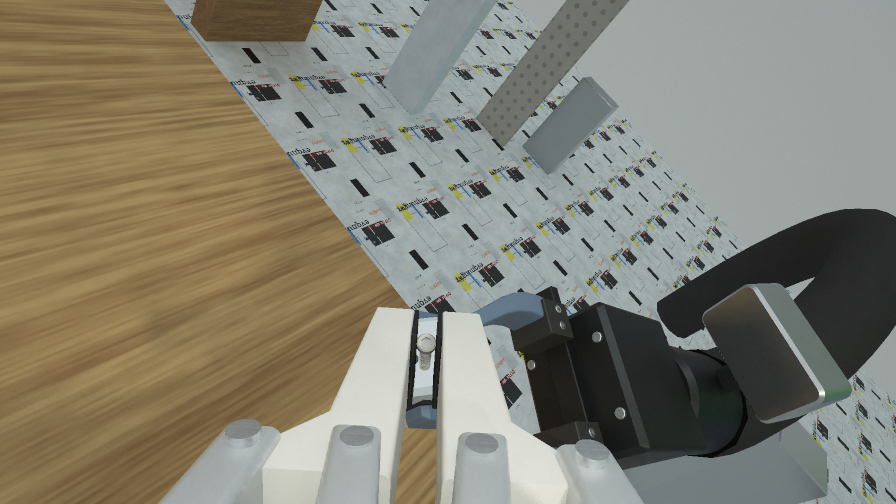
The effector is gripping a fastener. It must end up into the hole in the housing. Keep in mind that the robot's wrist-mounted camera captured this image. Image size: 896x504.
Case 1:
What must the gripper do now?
Move the fastener 3 mm left and 11 mm away from the camera. Then guide it straight in.
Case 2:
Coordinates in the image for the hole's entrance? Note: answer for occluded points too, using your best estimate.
(413, 358)
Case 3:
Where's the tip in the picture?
(424, 365)
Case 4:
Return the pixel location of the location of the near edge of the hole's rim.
(412, 364)
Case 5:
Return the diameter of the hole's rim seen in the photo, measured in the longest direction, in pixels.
11
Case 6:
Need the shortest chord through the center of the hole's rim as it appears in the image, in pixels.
11
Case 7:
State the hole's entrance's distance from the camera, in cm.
16.7 cm
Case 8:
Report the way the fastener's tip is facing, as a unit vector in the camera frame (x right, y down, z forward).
[-0.06, 0.51, 0.86]
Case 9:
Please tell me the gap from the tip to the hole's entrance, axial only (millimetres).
27
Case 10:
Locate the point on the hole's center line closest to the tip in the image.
(413, 326)
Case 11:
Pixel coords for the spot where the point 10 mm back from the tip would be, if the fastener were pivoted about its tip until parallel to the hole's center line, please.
(425, 352)
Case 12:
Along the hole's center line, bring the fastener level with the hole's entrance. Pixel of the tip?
(422, 393)
